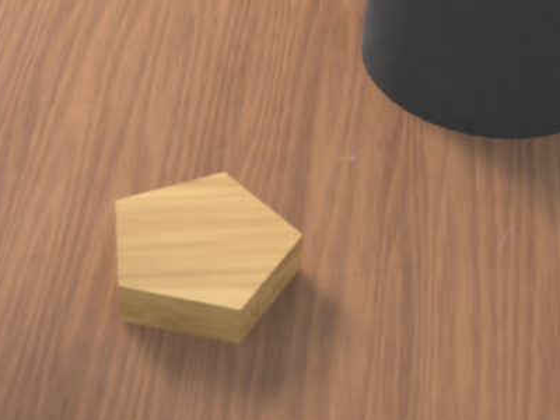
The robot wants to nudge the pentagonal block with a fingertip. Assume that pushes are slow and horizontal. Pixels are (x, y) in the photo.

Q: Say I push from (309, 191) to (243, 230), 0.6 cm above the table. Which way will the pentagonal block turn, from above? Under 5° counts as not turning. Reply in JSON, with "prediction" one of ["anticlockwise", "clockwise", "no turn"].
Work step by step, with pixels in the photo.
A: In the photo, it goes mostly left.
The center of mass is at (199, 255).
The push's line passes through the center of mass.
Pushing left, through the center of mass, slides it with almost no turn.
Answer: {"prediction": "no turn"}
